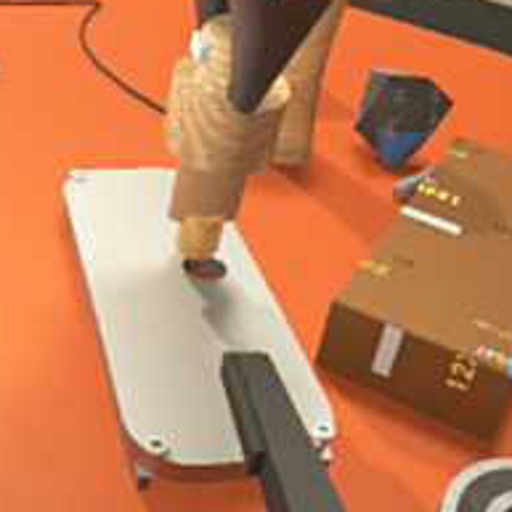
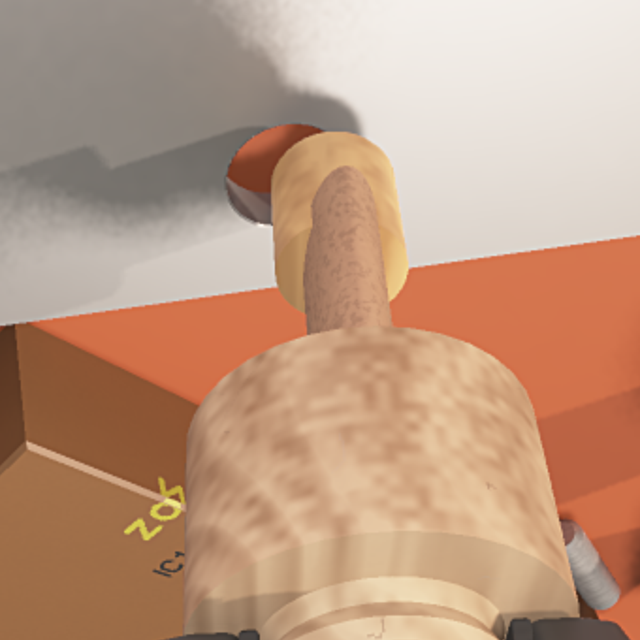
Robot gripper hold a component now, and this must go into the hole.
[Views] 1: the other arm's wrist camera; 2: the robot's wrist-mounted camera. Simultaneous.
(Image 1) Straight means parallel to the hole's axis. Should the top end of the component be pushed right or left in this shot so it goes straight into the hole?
Left.

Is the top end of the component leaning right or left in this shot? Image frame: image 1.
Right.

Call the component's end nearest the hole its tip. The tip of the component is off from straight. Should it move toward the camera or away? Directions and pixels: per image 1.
toward

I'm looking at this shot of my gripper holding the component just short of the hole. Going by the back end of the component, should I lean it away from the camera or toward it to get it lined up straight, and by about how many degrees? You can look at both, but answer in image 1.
Away from the camera, 9.1°

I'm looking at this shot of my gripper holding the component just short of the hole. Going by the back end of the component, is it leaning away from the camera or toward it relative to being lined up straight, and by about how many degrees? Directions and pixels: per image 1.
Toward the camera, 9.1°

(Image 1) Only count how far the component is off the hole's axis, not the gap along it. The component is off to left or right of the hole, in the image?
Left

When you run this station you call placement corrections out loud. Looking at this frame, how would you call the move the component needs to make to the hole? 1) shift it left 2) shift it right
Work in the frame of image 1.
2

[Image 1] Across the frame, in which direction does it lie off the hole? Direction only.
left

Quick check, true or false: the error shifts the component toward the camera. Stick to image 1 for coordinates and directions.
False
